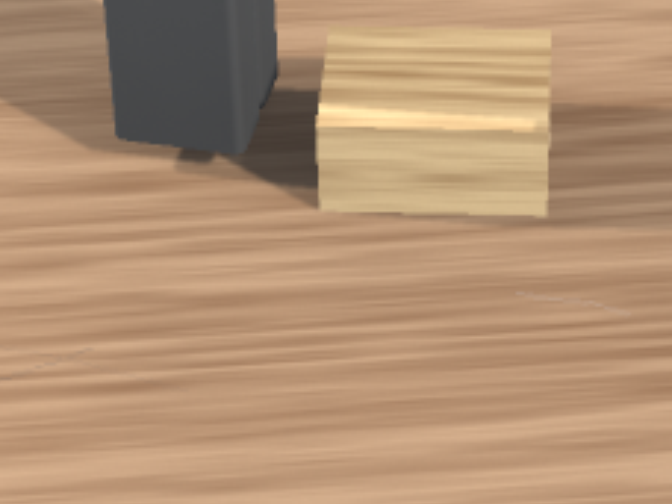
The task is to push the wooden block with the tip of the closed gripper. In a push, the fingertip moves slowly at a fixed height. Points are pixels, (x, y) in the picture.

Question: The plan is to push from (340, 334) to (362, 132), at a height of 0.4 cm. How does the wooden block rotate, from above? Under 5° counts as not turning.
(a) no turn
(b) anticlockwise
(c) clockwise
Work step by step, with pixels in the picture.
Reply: In the picture, it goes mostly up.
The center of mass is at (436, 119). Projected to the push's height, it's at (436, 138).
The push's line passes left of the center of mass.
Pushing up, left of the center of mass, turns it clockwise.
Answer: c
